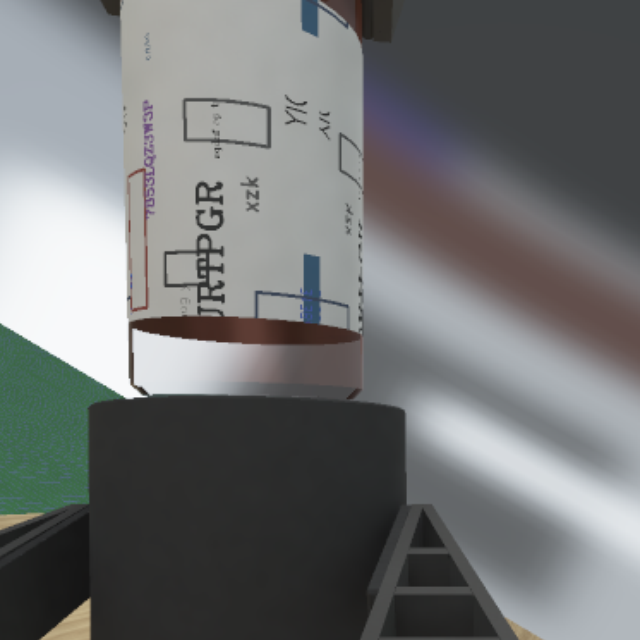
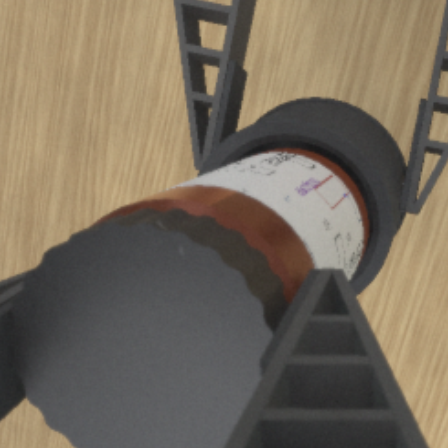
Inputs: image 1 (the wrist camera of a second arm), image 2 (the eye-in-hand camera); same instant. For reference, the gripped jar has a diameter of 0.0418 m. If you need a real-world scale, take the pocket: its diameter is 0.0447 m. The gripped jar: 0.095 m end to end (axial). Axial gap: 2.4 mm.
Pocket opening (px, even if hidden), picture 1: [258, 410]
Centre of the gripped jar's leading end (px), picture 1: [252, 398]
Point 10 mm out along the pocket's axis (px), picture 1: [257, 358]
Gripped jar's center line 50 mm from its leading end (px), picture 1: [249, 131]
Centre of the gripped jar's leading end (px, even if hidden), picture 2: [293, 223]
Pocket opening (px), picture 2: [291, 221]
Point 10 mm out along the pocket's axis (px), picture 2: [283, 231]
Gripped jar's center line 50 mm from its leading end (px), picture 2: [236, 272]
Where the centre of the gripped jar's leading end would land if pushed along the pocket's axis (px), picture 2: [295, 221]
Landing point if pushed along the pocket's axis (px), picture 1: [252, 410]
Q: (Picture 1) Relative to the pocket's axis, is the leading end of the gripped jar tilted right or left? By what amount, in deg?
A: 0°
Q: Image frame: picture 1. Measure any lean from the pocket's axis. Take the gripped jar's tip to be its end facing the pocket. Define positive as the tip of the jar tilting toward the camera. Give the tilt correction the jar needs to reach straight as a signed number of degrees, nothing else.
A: 4
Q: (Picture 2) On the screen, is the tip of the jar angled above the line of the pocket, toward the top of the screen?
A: No
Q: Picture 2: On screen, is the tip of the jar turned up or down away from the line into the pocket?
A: down
